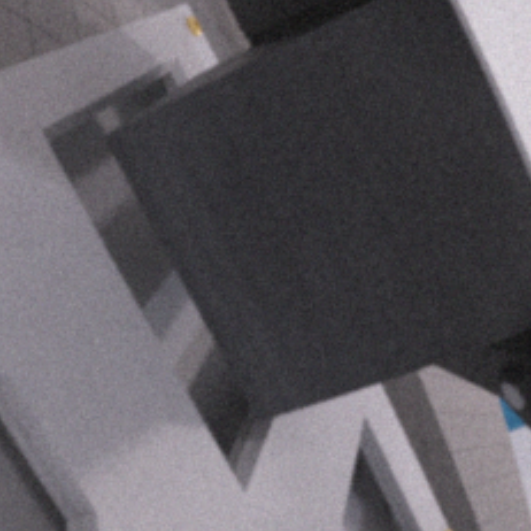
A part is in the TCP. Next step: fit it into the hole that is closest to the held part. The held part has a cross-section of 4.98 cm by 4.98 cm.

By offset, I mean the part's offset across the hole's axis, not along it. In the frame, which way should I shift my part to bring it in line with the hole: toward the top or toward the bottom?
bottom

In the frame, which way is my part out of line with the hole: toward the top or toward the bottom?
top

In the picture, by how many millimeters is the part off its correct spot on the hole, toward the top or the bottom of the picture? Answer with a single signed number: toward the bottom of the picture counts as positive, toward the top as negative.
-1.5 mm

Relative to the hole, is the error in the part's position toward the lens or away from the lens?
Away from the lens

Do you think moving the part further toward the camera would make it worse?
No
